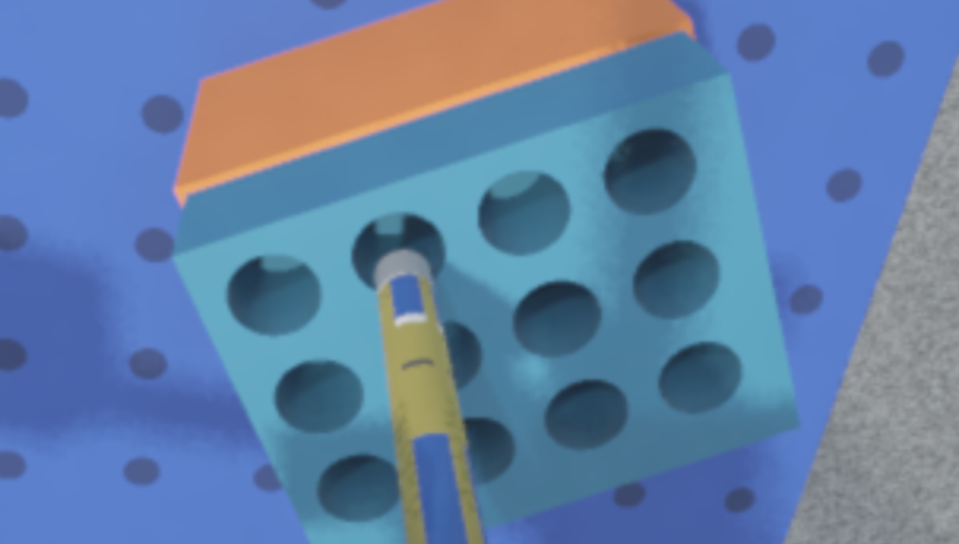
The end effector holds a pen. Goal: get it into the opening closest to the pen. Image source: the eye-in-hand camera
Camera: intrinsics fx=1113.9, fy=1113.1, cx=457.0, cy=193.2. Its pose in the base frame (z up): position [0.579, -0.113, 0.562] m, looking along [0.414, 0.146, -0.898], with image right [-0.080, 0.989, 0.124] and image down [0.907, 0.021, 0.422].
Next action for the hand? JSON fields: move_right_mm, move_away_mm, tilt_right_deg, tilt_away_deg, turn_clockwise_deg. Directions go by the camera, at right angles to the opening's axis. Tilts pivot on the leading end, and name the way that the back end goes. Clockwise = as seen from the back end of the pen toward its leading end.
{"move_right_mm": -0.1, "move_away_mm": -1.6, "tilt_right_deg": 0, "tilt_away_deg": 0, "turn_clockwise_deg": 0}
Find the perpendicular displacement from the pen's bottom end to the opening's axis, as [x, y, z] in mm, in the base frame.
[-1.6, -0.4, 0.0]
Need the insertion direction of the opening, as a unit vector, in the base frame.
[0.00, 0.00, -1.00]
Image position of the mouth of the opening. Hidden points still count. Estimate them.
(399, 254)
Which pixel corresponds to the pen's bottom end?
(402, 272)
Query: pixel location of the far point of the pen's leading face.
(405, 291)
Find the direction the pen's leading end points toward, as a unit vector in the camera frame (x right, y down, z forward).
[-0.12, -0.42, 0.90]
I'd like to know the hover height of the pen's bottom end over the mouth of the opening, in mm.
3.5 mm
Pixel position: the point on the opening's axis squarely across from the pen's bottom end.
(400, 264)
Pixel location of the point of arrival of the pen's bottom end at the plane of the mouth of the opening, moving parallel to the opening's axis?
(400, 262)
